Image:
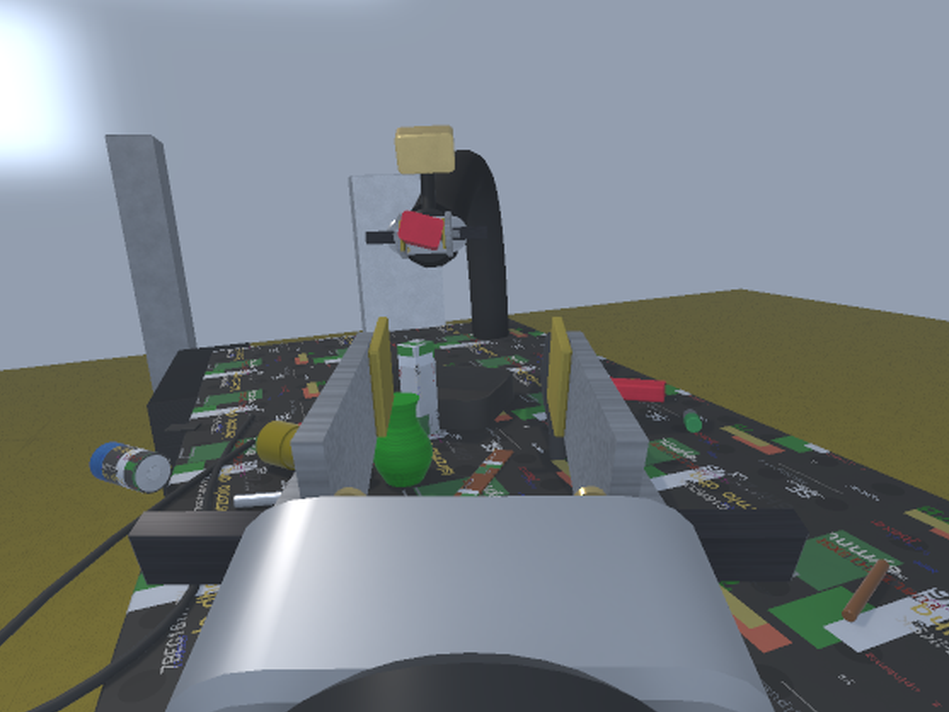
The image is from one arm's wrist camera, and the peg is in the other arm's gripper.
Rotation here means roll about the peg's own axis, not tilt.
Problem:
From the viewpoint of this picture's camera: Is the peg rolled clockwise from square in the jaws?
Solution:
Yes
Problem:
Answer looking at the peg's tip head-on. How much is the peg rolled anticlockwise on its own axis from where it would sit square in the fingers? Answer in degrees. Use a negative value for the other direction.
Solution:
-17
